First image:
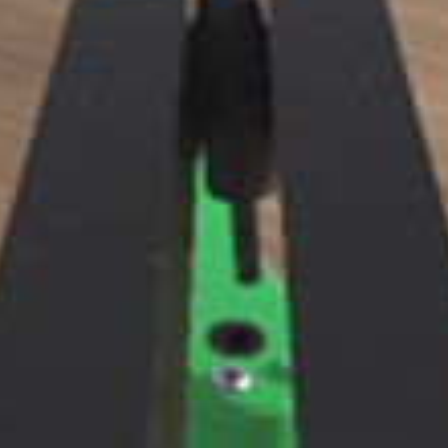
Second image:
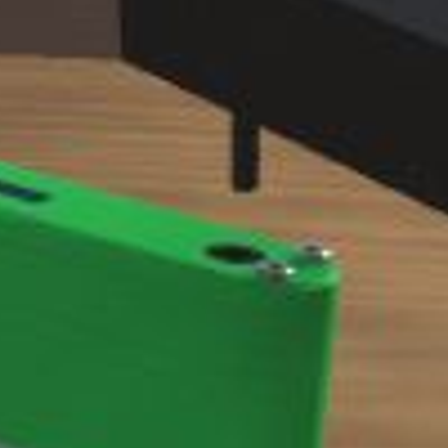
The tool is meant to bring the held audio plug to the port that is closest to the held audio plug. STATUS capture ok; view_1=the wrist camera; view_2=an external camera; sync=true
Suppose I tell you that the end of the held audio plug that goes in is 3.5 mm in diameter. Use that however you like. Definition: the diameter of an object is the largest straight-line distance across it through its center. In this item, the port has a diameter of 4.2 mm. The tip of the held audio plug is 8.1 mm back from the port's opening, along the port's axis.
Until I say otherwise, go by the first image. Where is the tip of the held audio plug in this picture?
(249, 281)
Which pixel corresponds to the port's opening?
(236, 339)
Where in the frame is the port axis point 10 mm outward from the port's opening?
(241, 270)
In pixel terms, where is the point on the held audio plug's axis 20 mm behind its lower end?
(238, 139)
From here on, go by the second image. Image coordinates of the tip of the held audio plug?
(244, 189)
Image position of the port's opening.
(235, 254)
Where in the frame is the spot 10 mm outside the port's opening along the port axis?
(242, 177)
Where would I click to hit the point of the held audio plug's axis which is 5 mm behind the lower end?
(245, 152)
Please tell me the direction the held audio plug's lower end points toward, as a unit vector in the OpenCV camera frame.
[0.03, 0.95, 0.32]
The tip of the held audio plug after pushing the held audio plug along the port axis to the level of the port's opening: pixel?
(238, 251)
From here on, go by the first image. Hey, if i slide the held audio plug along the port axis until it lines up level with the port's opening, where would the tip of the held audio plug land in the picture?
(244, 336)
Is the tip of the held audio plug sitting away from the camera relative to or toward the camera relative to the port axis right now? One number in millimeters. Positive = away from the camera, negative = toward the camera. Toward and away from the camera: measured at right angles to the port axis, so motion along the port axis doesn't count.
0.7
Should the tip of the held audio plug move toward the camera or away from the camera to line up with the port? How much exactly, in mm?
0.7 mm toward
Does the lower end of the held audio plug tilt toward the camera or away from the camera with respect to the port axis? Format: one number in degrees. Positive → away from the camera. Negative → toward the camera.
2
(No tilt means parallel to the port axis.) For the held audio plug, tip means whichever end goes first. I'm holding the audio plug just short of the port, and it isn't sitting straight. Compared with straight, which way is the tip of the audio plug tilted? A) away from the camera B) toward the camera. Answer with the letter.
A
